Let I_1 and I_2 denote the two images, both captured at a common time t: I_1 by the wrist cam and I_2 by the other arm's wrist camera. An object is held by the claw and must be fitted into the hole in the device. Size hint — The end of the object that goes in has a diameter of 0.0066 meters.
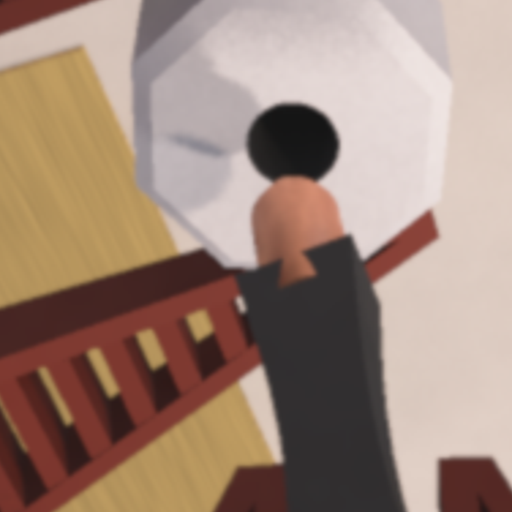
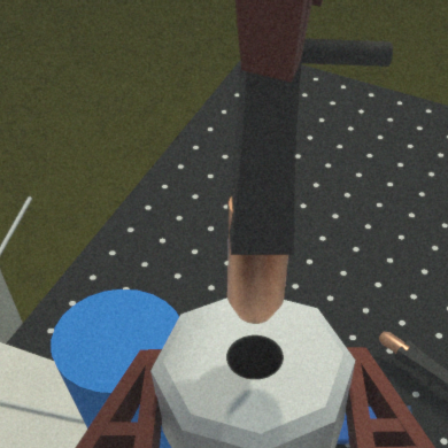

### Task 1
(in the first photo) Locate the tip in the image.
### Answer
(292, 201)
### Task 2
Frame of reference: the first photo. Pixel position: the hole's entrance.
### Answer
(293, 145)
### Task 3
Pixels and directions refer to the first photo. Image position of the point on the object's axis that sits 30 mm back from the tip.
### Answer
(339, 457)
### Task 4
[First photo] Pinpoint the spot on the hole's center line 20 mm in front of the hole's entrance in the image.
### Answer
(291, 286)
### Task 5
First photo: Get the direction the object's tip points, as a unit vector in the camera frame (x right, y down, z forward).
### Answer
[-0.15, -0.71, 0.69]
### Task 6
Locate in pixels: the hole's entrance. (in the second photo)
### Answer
(254, 356)
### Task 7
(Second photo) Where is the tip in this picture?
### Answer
(254, 311)
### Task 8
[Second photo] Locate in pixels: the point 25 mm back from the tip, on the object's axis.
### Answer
(267, 107)
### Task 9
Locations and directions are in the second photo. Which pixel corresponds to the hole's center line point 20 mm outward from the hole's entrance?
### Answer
(254, 237)
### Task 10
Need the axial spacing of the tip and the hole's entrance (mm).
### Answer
8.6 mm
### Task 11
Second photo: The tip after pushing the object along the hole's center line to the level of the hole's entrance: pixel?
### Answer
(254, 356)
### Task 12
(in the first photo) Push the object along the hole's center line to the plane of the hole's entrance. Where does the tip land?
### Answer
(292, 145)
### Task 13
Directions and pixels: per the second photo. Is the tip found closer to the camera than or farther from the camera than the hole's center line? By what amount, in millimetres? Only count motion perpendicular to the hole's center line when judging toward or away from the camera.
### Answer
0.0 mm
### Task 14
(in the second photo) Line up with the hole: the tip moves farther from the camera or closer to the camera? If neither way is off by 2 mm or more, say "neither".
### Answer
neither
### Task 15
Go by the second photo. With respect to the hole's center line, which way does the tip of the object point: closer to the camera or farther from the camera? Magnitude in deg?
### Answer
Closer, 5 degrees
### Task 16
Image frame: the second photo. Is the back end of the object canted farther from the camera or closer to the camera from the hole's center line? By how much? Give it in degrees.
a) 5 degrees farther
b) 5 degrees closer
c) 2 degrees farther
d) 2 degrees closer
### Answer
a
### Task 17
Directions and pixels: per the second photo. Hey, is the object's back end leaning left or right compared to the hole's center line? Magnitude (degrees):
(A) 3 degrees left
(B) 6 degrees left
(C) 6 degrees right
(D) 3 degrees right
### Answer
D
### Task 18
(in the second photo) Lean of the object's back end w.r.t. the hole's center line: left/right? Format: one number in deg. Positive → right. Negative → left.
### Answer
+3
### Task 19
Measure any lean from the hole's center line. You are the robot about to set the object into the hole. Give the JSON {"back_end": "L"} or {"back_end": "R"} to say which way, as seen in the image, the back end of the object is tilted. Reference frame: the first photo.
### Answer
{"back_end": "R"}
